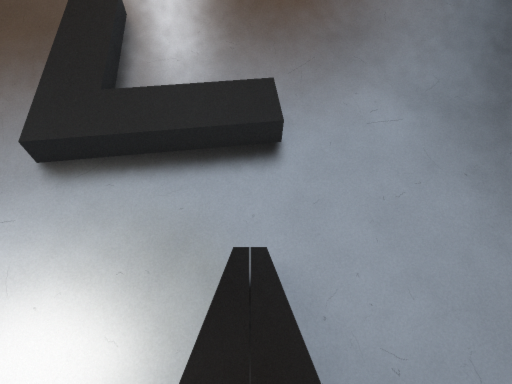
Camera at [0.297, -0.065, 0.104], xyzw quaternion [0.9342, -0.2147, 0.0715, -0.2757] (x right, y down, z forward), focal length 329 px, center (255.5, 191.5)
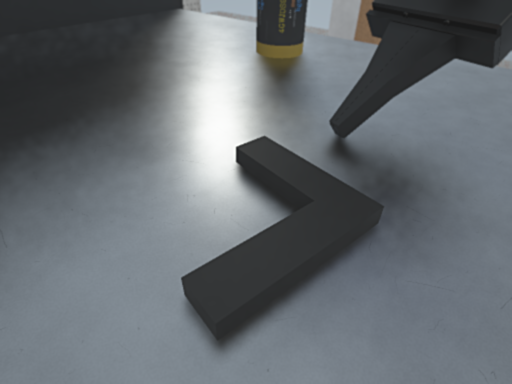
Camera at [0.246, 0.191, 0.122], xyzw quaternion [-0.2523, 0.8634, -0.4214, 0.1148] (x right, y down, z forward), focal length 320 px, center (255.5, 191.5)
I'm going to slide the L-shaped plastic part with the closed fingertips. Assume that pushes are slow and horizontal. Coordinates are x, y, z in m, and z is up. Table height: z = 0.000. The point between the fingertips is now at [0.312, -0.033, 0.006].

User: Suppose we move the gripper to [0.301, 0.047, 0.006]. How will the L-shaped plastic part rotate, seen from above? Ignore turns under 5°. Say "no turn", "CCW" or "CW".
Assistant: no turn

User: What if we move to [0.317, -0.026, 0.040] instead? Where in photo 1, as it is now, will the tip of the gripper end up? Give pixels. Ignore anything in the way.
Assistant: [255, 188]

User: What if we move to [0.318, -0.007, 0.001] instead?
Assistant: [234, 206]
